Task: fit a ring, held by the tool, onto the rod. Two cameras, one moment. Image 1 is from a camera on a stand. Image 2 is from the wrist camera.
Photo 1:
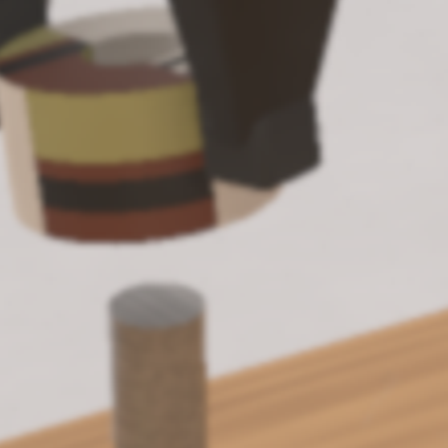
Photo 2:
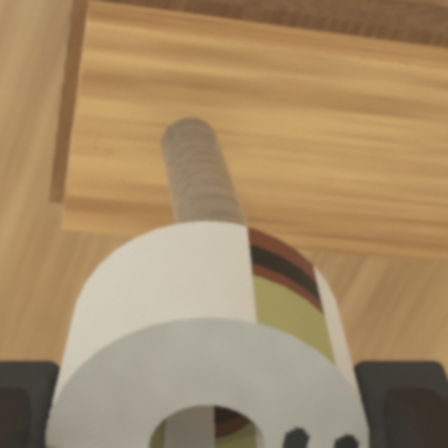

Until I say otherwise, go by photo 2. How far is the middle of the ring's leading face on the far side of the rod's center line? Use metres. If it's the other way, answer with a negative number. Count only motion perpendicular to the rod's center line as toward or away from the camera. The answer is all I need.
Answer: -0.0056
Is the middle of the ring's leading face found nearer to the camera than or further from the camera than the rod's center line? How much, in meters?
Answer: Nearer, 0.0056 m
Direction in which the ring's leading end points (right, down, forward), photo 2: [0.00, -0.36, 0.93]
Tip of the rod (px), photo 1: x=156, y=304
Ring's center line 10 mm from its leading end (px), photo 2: x=206, y=401
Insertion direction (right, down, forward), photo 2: [-0.12, -0.36, 0.93]
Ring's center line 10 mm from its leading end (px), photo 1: x=140, y=106
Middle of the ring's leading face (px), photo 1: x=151, y=192
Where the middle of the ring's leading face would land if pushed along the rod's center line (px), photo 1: x=154, y=275
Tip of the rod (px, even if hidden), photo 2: x=235, y=315
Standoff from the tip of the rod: 0.0100 m
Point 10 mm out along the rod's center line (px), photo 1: x=153, y=221
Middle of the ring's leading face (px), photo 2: x=206, y=337
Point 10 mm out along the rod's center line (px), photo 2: x=250, y=368
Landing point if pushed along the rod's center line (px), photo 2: x=195, y=286
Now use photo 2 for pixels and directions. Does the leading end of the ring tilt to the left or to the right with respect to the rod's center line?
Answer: Right
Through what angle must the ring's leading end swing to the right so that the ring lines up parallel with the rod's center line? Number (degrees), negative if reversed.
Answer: -7
